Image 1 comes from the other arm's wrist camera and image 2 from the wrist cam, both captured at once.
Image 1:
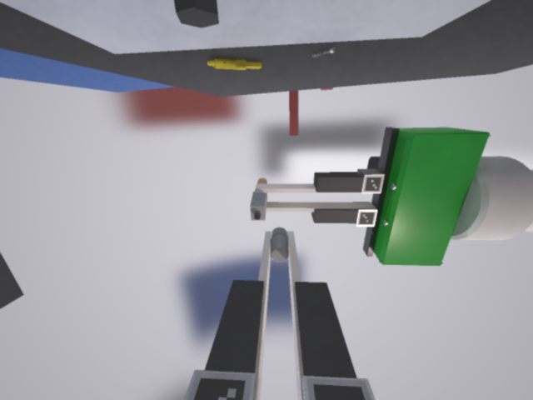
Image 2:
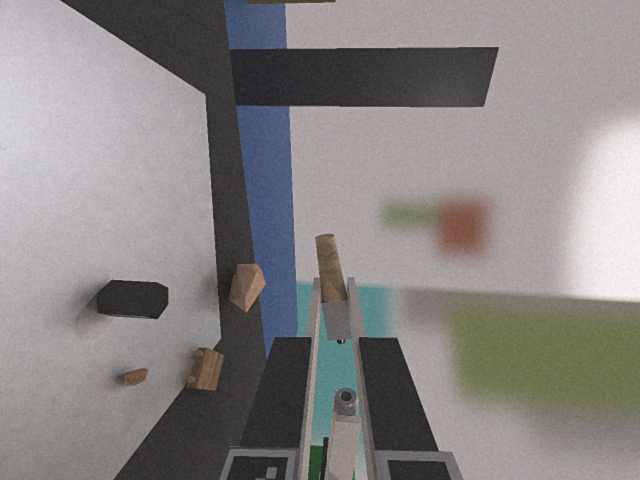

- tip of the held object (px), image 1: (257, 217)
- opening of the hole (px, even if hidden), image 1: (279, 233)
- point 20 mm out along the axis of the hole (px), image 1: (279, 219)
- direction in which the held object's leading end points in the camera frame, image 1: [-0.05, 0.51, -0.86]
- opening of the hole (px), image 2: (346, 395)
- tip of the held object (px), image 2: (341, 341)
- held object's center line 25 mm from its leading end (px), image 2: (335, 305)
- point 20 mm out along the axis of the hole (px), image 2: (344, 367)
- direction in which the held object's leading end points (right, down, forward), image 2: [0.16, 0.95, 0.28]
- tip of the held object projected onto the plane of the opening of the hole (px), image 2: (343, 370)
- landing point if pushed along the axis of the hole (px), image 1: (254, 232)

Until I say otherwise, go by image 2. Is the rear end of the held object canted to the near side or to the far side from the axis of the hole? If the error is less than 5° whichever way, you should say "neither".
neither

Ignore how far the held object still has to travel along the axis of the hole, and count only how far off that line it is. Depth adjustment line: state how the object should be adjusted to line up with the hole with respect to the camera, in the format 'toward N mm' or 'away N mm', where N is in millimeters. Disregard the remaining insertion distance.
toward 18.6 mm
